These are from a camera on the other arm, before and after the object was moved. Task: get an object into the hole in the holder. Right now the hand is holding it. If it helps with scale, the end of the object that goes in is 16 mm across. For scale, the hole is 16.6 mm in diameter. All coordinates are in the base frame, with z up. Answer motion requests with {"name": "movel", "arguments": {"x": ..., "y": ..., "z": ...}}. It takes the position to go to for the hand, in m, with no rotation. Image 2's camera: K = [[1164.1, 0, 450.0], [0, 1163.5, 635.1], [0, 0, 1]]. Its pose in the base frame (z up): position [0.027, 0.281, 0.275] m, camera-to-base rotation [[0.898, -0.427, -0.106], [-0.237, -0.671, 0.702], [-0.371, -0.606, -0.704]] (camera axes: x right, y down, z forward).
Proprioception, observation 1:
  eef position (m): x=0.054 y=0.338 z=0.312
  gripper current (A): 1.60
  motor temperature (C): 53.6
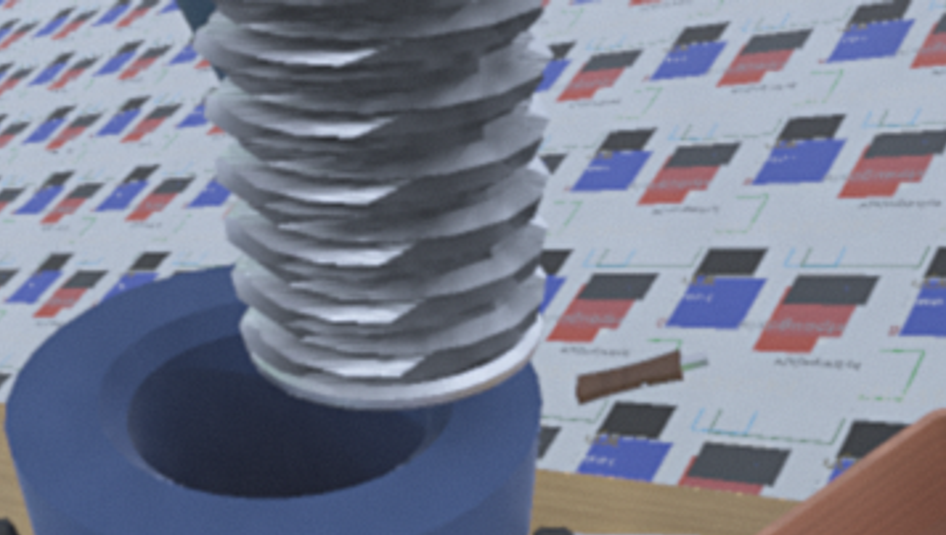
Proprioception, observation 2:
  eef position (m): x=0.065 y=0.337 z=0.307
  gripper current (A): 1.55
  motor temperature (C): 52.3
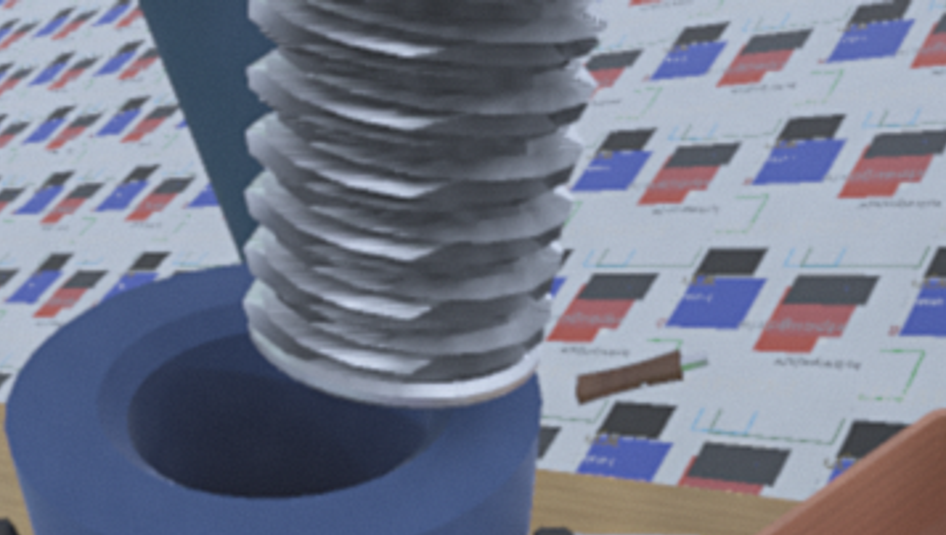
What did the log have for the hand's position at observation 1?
x=0.054 y=0.338 z=0.312

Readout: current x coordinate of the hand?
0.065

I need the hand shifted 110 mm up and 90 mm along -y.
{"name": "movel", "arguments": {"x": 0.065, "y": 0.247, "z": 0.417}}
